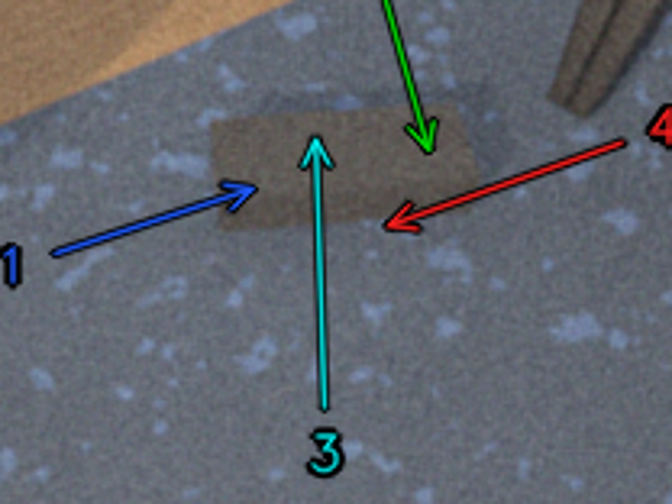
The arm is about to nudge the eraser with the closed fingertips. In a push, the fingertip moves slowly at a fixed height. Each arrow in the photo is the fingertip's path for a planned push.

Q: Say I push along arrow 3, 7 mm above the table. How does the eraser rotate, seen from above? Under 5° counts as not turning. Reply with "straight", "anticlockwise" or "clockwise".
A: clockwise
